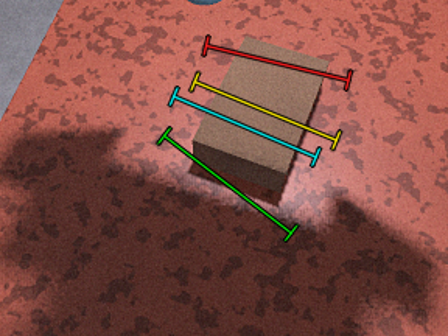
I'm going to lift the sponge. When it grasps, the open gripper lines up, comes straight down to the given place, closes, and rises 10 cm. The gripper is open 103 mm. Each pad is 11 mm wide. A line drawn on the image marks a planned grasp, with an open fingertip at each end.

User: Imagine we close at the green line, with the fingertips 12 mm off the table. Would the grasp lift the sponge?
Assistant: No
